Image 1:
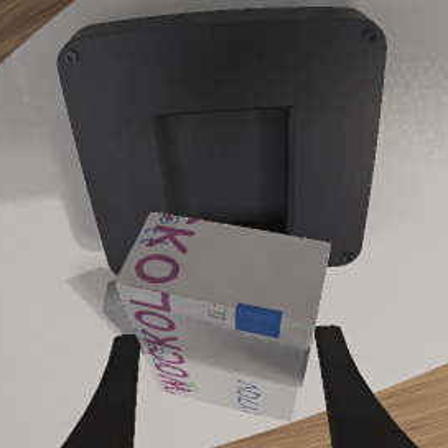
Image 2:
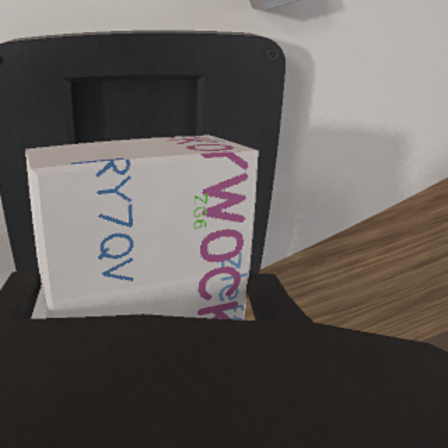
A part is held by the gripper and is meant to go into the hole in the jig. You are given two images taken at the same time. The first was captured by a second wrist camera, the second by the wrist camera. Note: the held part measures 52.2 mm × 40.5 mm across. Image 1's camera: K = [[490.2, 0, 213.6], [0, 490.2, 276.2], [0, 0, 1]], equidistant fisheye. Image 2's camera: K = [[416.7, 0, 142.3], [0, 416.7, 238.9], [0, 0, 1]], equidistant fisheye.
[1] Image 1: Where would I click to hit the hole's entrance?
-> [229, 184]

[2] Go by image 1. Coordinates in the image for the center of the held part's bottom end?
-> [242, 292]

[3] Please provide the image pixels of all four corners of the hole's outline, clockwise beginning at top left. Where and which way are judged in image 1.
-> [159, 120], [290, 111], [287, 240], [178, 247]

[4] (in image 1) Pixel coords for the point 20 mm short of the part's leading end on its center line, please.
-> [220, 359]

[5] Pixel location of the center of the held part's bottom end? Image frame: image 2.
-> [125, 252]

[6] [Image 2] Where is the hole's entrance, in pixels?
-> [135, 157]

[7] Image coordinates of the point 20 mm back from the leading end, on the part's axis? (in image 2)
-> [153, 292]

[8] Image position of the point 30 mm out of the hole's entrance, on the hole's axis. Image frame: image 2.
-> [133, 195]

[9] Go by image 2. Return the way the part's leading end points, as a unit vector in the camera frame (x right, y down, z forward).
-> [-0.30, -0.36, 0.88]

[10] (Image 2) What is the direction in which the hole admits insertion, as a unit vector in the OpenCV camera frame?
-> [0.01, -0.53, 0.85]

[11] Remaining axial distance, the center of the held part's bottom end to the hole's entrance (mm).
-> 55 mm

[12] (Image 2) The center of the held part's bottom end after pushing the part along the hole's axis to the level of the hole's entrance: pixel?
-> [132, 164]

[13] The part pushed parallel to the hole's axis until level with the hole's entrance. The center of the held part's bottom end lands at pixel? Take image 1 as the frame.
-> [232, 178]

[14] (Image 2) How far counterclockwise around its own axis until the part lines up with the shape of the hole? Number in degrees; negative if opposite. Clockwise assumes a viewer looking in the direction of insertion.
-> 1.3

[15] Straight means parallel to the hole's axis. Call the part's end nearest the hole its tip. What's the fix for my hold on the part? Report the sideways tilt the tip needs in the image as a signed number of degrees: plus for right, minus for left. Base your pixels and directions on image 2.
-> 17.3°

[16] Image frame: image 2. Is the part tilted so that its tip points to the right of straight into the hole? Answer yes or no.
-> no

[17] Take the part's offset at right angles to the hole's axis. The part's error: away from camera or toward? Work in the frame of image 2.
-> Away from the camera.

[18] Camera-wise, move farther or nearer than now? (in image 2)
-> Nearer

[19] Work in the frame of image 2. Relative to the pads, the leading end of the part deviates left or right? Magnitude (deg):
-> Left, 18.1°

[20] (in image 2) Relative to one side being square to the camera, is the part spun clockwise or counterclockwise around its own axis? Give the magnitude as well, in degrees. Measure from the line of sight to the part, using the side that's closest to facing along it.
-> Clockwise, 29.5°

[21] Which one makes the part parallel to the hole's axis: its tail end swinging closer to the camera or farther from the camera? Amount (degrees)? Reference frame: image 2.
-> Farther, 11.4°

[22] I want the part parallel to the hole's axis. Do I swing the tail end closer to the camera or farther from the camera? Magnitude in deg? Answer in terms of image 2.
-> Farther, 11.4°

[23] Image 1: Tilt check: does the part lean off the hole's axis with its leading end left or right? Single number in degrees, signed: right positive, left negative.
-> 18.4

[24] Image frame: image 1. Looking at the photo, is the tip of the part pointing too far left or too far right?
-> It's pointing too far right.
